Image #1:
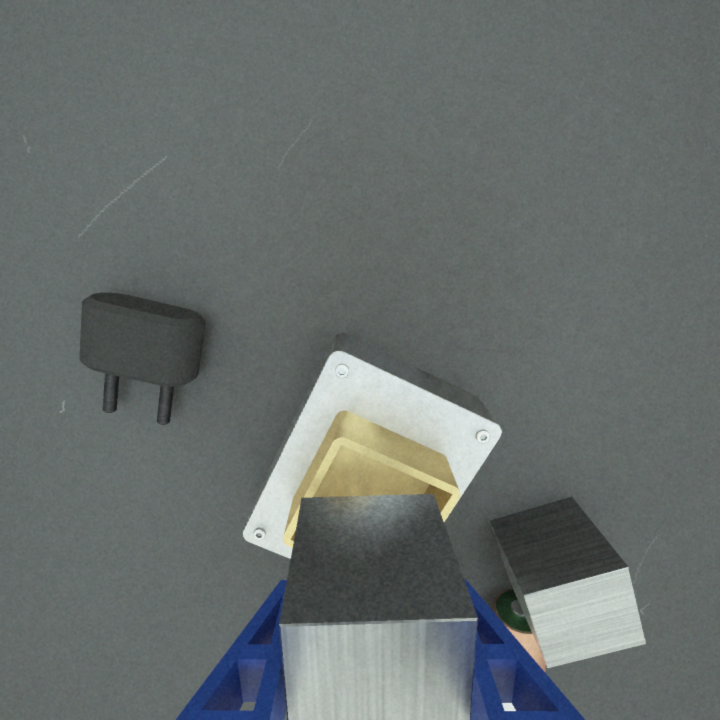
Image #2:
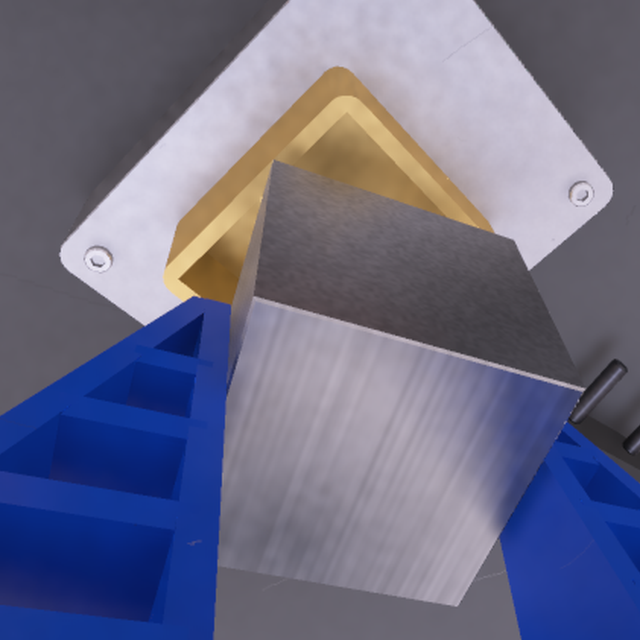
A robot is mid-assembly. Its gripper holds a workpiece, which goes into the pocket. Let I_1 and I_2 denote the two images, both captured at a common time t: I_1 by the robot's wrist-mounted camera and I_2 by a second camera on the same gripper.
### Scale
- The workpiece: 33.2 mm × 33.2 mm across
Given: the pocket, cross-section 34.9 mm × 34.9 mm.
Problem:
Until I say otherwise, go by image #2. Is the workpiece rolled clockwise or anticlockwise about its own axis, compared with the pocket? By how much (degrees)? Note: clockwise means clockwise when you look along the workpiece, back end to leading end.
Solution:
27° anticlockwise

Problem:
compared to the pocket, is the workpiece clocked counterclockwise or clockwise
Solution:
counterclockwise

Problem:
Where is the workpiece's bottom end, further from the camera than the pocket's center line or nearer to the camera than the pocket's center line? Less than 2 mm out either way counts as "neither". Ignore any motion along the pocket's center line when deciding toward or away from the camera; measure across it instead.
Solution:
neither

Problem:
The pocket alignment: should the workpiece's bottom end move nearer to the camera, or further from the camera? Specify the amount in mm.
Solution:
0.7 mm further

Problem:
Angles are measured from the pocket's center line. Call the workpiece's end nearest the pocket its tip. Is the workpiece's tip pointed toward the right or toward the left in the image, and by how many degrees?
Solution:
Toward the right, 2°

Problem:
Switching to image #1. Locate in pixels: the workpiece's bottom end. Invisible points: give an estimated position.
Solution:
[368, 550]

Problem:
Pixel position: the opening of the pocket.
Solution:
[369, 517]

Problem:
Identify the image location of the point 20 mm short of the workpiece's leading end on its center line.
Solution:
[373, 617]

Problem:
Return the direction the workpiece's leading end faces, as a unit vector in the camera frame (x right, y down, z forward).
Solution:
[-0.02, -0.26, 0.97]

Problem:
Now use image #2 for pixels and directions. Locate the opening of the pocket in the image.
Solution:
[346, 277]

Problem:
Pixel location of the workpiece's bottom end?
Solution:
[358, 308]

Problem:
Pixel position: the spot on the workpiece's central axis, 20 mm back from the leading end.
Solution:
[365, 388]

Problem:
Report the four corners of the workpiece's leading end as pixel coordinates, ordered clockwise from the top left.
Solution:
[273, 158], [513, 239], [425, 425], [212, 373]

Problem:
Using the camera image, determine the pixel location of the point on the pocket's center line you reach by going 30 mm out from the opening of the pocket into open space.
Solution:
[363, 384]

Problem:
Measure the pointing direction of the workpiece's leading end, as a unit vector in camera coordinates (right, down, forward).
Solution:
[-0.13, -0.57, 0.81]

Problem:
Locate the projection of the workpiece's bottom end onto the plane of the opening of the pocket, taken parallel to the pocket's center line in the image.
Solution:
[352, 272]

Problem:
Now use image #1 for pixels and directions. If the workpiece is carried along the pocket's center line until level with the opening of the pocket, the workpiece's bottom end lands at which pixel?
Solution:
[367, 520]
